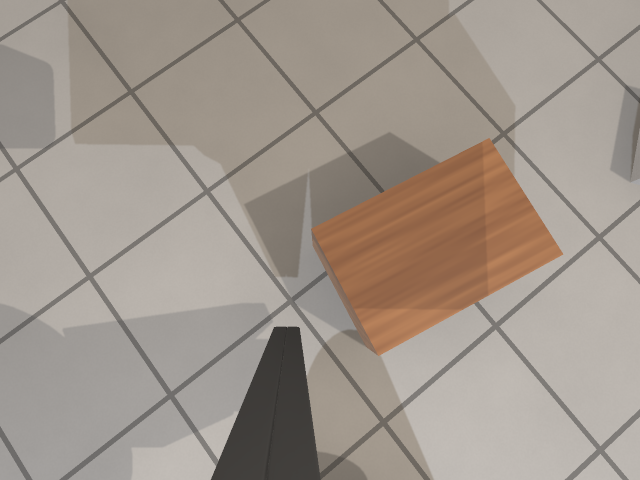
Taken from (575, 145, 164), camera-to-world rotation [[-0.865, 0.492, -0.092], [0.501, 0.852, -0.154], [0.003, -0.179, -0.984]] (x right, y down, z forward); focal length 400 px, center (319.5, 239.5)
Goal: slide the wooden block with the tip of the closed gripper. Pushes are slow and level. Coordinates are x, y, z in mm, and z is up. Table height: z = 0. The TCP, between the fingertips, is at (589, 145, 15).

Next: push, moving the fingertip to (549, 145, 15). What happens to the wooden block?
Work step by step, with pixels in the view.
The push goes from (287, 332) to (379, 277).
In the view, it goes mostly right.
The center of mass is at (423, 249).
The push's line passes through the center of mass.
Pushing right, through the center of mass, slides it with almost no turn.
Answer: It slides along with almost no turn.
